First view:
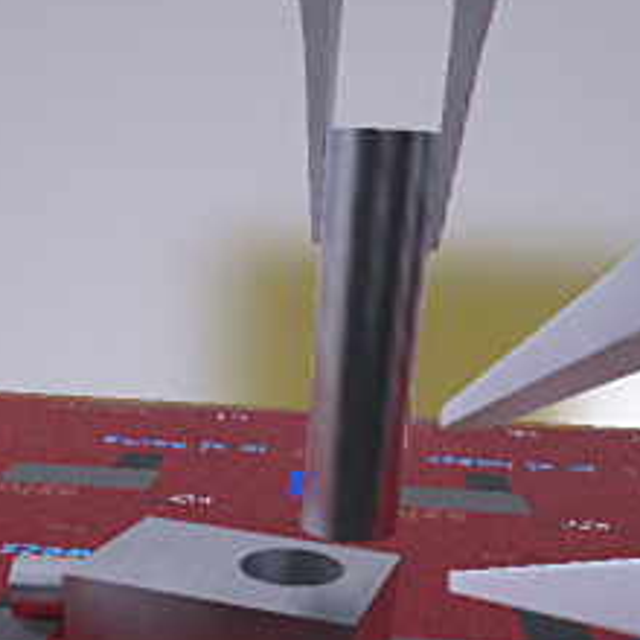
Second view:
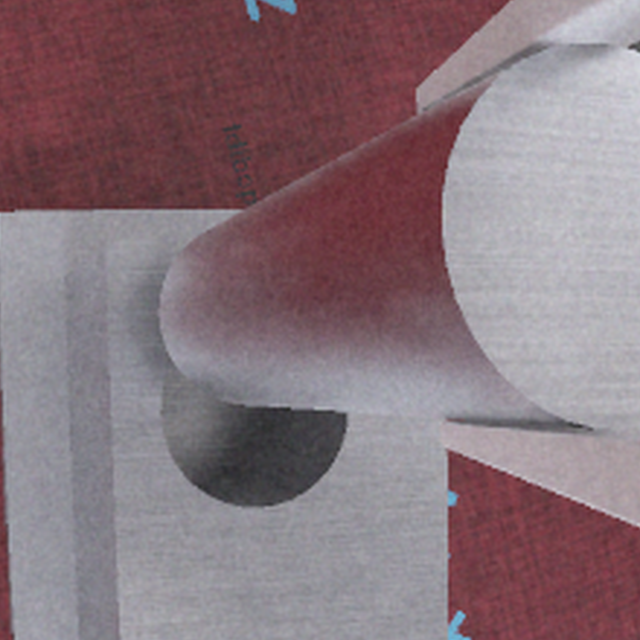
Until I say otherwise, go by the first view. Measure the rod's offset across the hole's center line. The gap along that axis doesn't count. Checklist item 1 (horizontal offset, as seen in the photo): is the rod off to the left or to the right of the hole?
Right
